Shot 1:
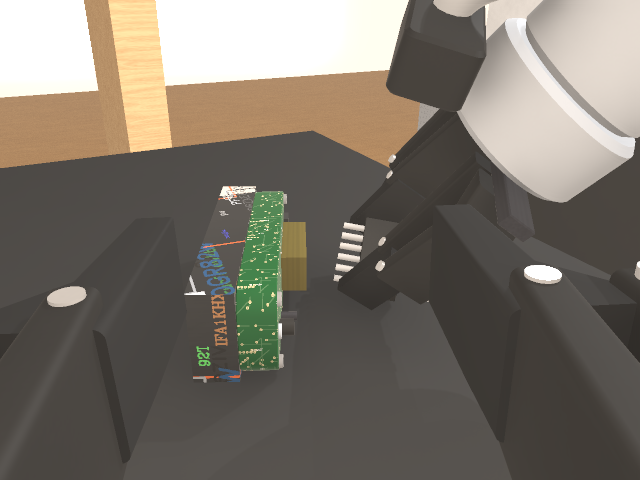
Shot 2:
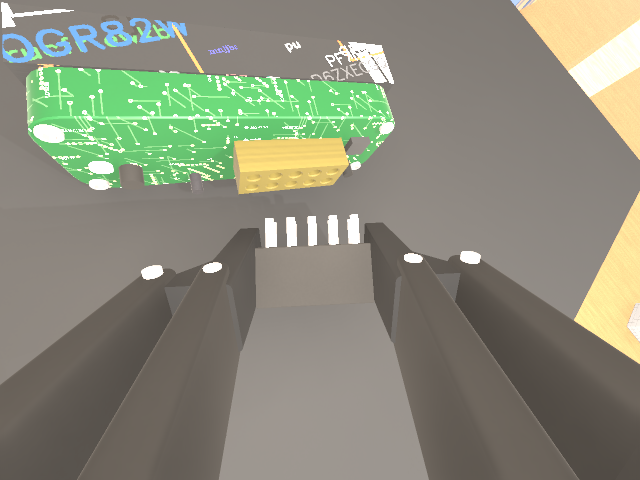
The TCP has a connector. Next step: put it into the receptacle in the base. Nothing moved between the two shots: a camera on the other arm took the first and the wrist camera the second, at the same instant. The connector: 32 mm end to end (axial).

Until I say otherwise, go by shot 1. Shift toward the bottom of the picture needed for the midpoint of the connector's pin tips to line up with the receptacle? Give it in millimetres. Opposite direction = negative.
1.8

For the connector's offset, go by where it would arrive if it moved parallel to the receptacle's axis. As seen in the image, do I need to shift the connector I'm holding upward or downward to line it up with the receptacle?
downward

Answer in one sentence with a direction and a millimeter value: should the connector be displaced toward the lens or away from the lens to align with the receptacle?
It should be displaced 2.9 mm toward the lens.

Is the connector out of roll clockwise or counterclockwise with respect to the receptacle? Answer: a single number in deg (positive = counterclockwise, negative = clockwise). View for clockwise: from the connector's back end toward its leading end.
17.9

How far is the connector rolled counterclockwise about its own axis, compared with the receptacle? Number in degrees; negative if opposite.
17.9

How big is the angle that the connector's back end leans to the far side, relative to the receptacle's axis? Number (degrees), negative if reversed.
-5.0

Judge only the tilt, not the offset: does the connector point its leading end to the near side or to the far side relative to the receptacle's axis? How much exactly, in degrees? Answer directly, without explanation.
5.0° to the far side
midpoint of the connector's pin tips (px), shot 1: (339, 250)
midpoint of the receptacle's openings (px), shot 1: (305, 254)
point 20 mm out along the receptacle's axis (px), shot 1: (344, 254)
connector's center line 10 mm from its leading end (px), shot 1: (357, 254)
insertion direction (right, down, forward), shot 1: [-1.00, 0.01, -0.04]
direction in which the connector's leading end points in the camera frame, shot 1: [-0.98, -0.18, 0.05]
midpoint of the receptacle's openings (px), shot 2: (293, 179)
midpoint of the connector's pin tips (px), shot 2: (311, 219)
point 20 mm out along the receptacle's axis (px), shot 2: (304, 226)
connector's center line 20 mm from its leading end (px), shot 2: (314, 270)
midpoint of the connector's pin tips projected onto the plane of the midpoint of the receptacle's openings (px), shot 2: (301, 178)
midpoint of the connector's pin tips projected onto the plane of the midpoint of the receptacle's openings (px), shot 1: (305, 250)
